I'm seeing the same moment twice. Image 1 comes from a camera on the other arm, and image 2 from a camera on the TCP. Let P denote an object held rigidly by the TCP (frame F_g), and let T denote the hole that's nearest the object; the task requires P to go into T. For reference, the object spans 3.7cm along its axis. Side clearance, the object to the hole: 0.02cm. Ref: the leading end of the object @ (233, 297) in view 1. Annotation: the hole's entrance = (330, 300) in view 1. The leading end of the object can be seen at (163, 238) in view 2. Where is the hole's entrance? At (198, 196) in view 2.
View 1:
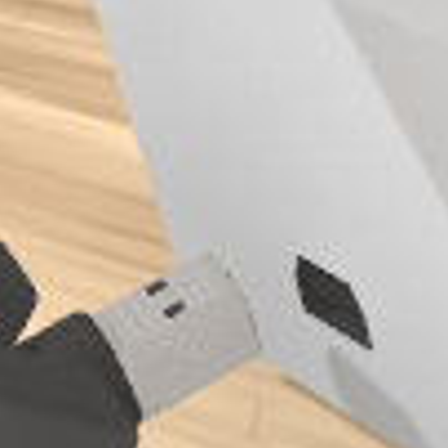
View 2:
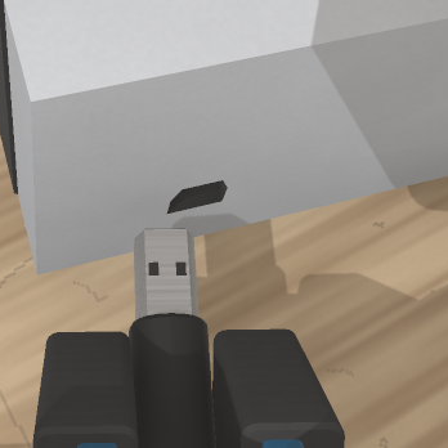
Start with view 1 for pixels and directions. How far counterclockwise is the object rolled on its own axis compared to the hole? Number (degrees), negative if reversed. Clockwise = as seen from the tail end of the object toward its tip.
3
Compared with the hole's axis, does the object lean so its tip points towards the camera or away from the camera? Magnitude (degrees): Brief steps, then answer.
If it were straight, the object would be seen about 68° from end-on
It's seen about 78° from end-on
Its tail end leans 78 - 68 = 10° away from the camera, so its tip points towards the camera
Final answer: towards, 10 degrees
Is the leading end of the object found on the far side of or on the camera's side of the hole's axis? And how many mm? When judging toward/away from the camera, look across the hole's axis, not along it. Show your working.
View 1: tip at (233, 297), hole at (330, 300)
View 2: tip at (163, 238), hole at (198, 196)
Let g be the gap along the axis, d the offset away from view 1's camera, and s the offset downward in view 1
s ≈ -5.7 mm
In view 1 it looks 6.1 mm out along the axis: 0.91 g + 0.41 d + 0.01 s = 6.1
In view 2 it looks -6.3 mm across the axis (right is positive): -0.83 d + 0.56 s = -6.3
Solving: g = 5.1 mm, d = 3.7 mm
Final answer: far side, 3.7 mm
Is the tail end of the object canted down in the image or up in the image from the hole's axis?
up
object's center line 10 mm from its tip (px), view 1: (132, 354)
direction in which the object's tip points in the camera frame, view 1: [0.80, -0.49, 0.35]
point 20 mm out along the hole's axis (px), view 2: (246, 333)
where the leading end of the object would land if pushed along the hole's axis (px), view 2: (153, 204)
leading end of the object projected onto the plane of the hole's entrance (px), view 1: (274, 262)
